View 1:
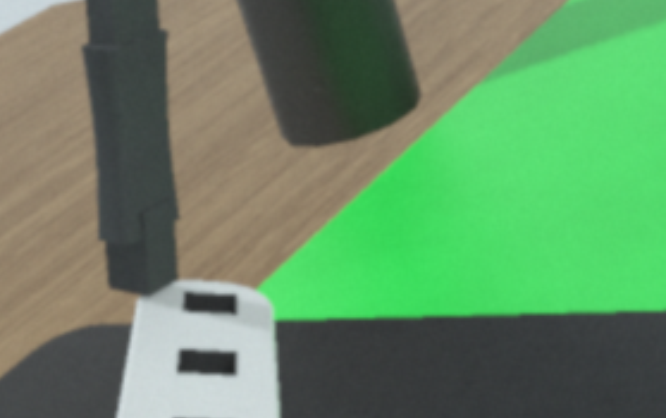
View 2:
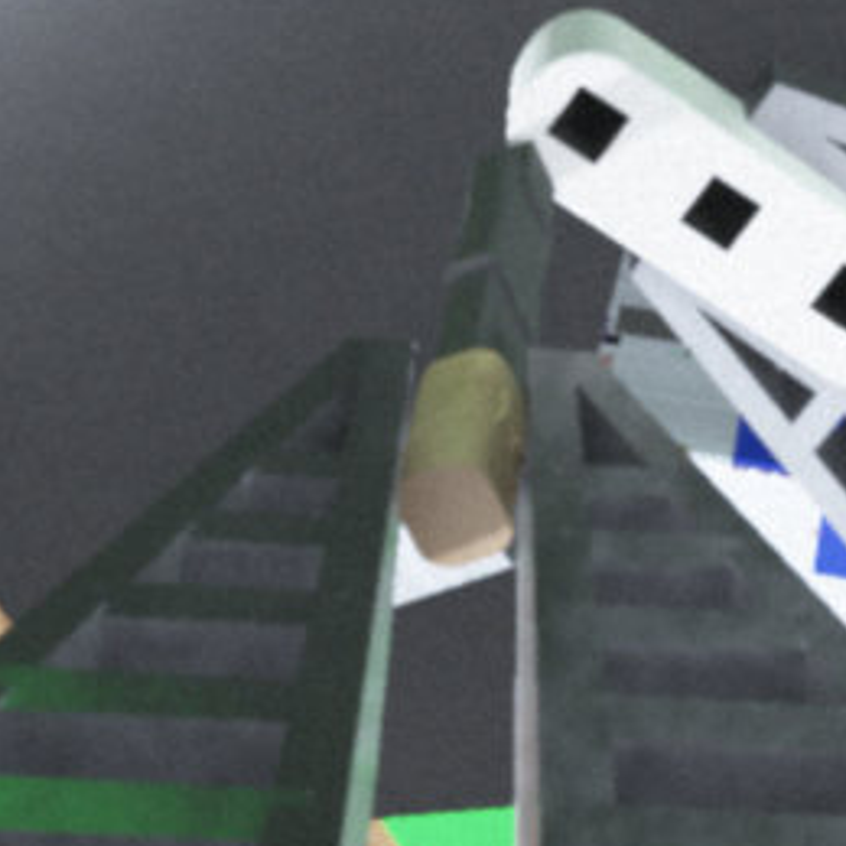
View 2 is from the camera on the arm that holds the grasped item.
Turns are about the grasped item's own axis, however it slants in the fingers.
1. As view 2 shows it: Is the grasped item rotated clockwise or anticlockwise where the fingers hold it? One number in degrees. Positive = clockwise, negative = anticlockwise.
-27
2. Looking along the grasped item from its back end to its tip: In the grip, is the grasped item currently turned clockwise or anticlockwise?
Anticlockwise
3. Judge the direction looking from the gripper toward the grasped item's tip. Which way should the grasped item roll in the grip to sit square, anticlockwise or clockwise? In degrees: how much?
27° clockwise
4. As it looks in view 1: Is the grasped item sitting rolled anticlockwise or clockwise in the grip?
Anticlockwise
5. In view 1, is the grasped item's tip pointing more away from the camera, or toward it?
Away
